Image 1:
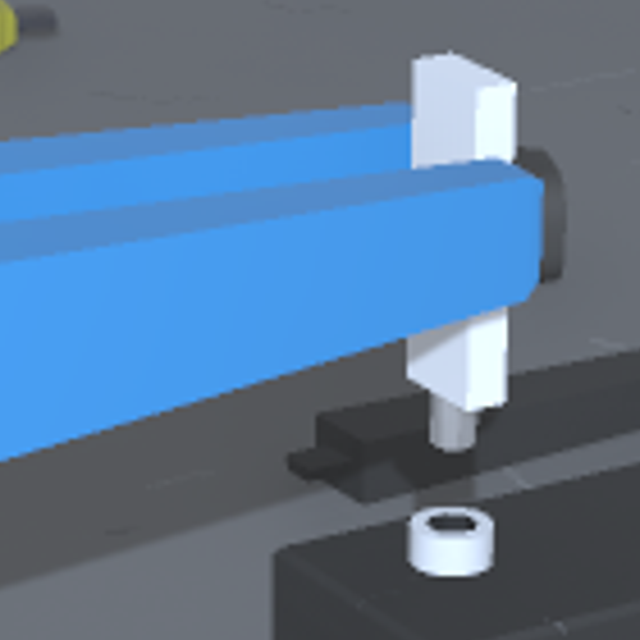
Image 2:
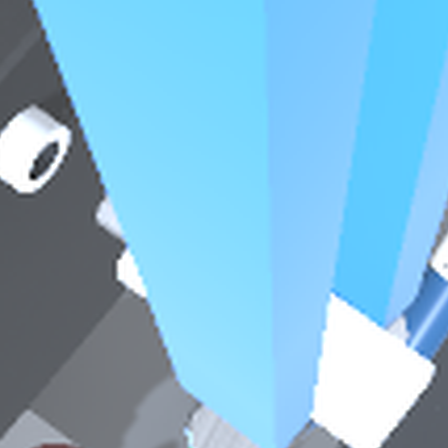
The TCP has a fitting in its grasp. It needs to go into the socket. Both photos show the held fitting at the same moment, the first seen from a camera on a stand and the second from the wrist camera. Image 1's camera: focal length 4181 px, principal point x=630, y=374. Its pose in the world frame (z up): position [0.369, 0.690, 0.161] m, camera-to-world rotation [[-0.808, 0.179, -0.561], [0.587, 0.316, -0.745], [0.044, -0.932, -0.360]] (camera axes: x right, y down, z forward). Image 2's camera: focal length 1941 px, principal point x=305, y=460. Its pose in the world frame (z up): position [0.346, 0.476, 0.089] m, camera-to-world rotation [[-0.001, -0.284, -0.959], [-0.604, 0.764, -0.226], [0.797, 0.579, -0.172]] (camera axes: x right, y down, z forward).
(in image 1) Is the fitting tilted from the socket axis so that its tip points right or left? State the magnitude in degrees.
0.0°

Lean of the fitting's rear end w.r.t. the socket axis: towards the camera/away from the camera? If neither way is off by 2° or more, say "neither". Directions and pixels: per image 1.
neither
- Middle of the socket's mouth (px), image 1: x=451, y=523
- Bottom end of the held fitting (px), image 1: x=453, y=442
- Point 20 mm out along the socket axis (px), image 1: x=459, y=292
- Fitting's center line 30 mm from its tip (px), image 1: x=464, y=86
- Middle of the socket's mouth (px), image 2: x=44, y=160
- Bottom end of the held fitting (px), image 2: x=109, y=204
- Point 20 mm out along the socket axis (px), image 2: x=226, y=290
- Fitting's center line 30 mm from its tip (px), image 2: x=389, y=404
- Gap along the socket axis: 7 mm
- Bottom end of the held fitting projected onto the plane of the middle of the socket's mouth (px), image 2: x=45, y=159
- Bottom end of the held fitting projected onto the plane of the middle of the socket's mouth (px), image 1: x=450, y=522
